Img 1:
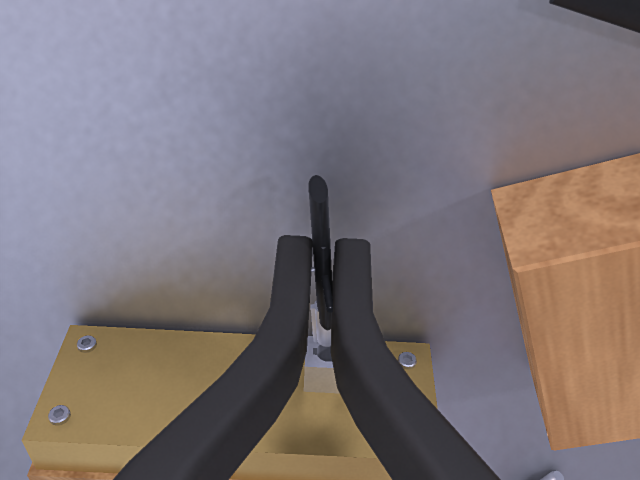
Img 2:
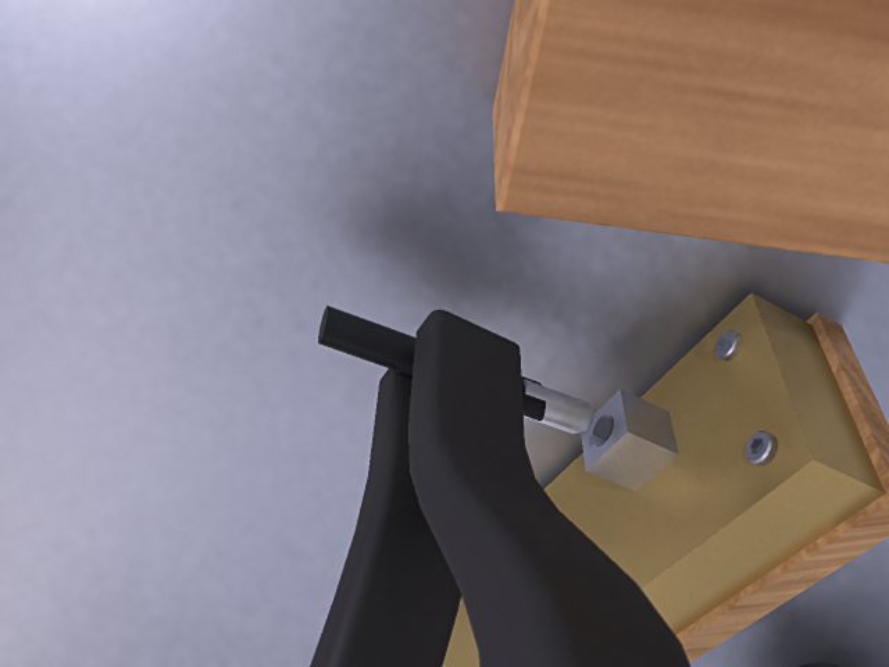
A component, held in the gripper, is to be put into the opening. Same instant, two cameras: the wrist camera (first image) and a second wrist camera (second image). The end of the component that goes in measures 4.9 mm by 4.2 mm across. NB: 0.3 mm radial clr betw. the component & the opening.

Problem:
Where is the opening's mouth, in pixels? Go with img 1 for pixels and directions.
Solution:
(328, 352)

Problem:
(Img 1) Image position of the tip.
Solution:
(327, 340)

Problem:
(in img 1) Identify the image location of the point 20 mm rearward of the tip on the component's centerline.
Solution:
(322, 269)

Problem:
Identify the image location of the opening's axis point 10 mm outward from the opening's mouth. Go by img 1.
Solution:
(330, 319)

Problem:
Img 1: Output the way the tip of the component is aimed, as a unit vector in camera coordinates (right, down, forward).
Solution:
[0.05, 0.75, 0.66]

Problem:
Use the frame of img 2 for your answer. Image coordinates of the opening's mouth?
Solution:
(602, 429)

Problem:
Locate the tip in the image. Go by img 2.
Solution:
(587, 418)

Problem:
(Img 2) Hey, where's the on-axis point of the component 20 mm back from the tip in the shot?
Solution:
(454, 371)

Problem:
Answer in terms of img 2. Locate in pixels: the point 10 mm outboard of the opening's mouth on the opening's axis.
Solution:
(541, 403)

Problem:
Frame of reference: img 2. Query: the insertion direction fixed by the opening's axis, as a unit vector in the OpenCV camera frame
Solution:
[0.87, 0.39, 0.32]

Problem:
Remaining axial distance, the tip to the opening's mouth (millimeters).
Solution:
2 mm

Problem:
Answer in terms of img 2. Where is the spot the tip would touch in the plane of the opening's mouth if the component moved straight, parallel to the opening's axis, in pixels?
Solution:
(600, 424)

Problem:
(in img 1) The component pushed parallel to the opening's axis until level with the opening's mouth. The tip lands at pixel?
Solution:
(326, 347)

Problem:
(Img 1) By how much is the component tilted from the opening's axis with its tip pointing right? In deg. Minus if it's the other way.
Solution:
5

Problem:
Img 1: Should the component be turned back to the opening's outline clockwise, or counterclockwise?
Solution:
clockwise

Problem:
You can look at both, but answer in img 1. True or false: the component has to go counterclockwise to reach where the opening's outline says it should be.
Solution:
False.

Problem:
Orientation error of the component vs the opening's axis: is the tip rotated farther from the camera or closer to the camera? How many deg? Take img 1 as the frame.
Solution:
0°

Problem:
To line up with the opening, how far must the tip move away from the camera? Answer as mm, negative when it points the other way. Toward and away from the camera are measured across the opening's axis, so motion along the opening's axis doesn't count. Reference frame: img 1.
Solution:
-1

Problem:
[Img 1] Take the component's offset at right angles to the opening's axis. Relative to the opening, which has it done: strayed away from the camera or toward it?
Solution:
away

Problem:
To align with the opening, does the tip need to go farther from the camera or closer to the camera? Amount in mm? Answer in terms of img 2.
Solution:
1 mm closer

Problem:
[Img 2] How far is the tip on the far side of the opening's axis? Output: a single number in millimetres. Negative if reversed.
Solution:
1
